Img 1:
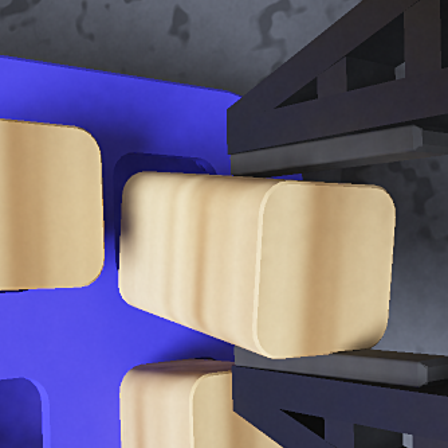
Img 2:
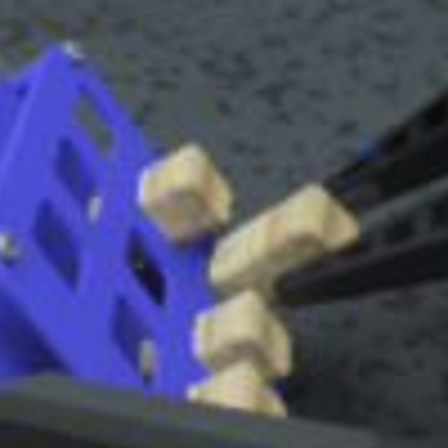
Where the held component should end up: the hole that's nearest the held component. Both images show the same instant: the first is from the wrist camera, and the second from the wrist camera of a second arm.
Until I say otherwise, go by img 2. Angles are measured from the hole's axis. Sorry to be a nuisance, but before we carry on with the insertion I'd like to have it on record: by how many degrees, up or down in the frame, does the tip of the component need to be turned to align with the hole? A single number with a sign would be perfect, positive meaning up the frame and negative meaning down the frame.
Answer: +3°
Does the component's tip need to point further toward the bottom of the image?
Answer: No
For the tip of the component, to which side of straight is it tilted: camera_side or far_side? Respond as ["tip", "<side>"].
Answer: ["tip", "far_side"]
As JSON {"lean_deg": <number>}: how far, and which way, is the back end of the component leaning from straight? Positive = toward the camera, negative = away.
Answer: {"lean_deg": 12}
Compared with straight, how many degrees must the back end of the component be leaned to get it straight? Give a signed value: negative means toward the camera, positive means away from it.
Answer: +12°
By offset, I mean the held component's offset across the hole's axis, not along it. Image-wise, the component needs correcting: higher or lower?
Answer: Lower
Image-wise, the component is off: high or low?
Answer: High
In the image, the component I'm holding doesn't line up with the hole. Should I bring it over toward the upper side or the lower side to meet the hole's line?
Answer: lower
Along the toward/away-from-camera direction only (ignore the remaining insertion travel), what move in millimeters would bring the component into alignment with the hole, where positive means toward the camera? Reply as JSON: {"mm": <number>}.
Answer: {"mm": -3.2}
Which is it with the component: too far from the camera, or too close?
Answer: Too close to the camera, 3.2 mm.
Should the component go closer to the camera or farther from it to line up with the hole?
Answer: Farther
